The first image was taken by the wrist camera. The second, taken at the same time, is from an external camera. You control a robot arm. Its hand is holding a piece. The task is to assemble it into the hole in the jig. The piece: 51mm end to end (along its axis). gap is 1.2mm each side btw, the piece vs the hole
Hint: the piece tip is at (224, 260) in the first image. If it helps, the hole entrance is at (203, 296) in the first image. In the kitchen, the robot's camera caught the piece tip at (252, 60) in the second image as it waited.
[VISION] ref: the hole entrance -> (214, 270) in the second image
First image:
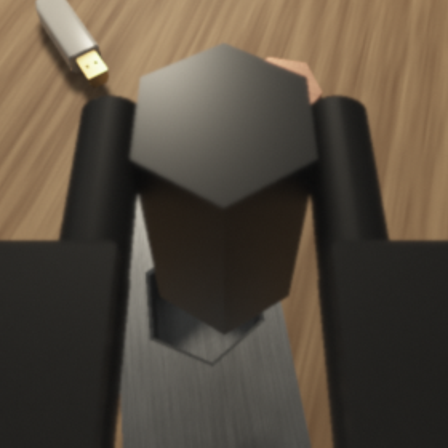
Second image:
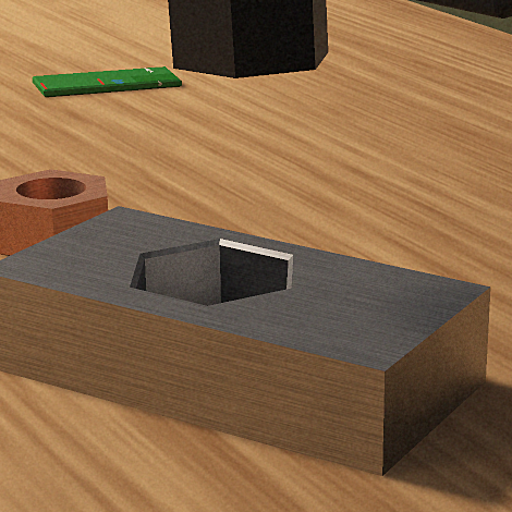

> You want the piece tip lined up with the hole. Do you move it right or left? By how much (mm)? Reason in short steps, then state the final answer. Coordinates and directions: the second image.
Tip at (252, 60), hole at (214, 270)
Gap along the axis ≈ 42.7 mm
Pushed straight in, it lands at (255, 269)
Its miss has a component of 41.6 px right
Scale that way ≈ 5.06 px/mm
Offset = 41.6 / 5.06 = 8.2 mm
Final answer: left, 8.2 mm
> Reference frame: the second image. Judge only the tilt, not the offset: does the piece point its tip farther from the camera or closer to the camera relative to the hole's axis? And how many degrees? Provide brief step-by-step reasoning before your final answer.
Tip at (252, 60)
10 mm back along its center line: (249, 7)
If it were straight, that would be at (251, 7)
The difference has a component of 0.4 px farther from the camera
At about 1.16 px/mm, that's 0.4 / 1.16 = 0.3 mm
Its top leans asin(0.3 / 10) = 2° that way, so its tip points closer to the camera
Final answer: closer, 2°
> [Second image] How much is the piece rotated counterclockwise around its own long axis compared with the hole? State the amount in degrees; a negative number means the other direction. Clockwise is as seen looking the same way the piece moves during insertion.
-9
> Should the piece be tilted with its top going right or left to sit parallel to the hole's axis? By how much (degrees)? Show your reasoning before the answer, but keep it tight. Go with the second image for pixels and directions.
Tip at (252, 60)
10 mm back along its center line: (249, 7)
If it were straight, that would be at (251, 7)
The difference has a component of 2.4 px left
At about 5.4 px/mm, that's 2.4 / 5.4 = 0.4 mm
Its top leans asin(0.4 / 10) = 2° that way, so its tip points right
Final answer: right, 2°
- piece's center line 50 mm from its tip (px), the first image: (223, 120)
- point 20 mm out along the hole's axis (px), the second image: (211, 175)
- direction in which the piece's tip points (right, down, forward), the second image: [0.00, 0.93, 0.37]
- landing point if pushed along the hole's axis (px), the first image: (224, 318)
